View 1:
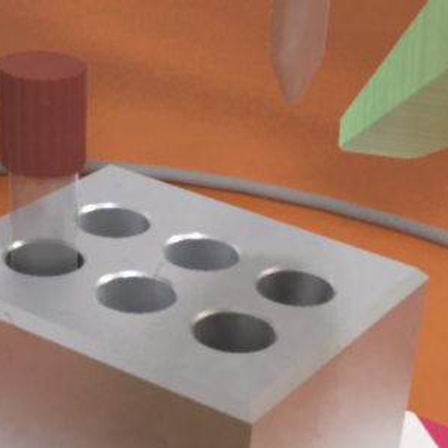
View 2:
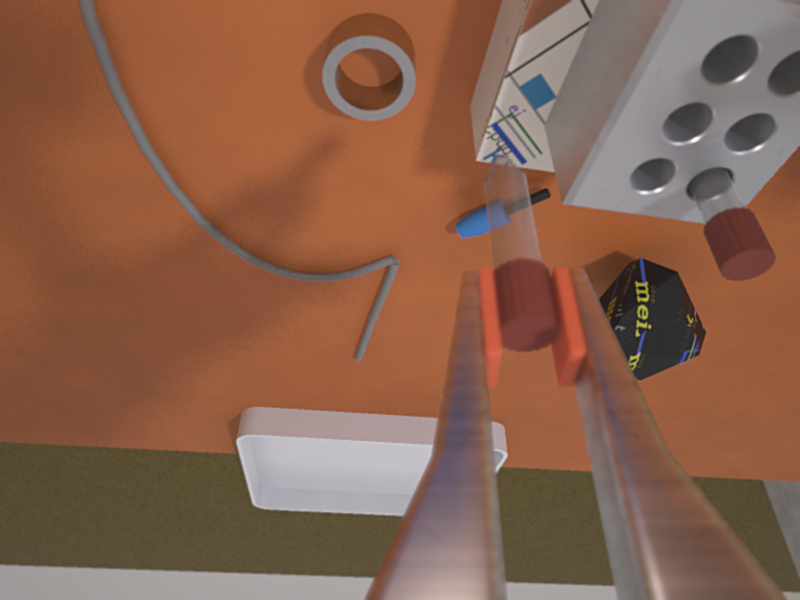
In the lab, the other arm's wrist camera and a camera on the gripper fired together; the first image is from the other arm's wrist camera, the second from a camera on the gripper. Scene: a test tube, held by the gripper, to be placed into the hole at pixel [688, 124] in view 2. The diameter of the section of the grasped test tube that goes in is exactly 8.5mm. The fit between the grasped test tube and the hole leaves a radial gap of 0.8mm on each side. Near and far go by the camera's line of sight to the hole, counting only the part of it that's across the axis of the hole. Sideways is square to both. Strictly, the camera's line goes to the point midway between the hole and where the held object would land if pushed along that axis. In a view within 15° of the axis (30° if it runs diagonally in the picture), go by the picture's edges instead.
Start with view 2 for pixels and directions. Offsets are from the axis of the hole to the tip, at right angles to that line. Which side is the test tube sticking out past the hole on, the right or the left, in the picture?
left

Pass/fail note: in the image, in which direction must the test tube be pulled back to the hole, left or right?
Right
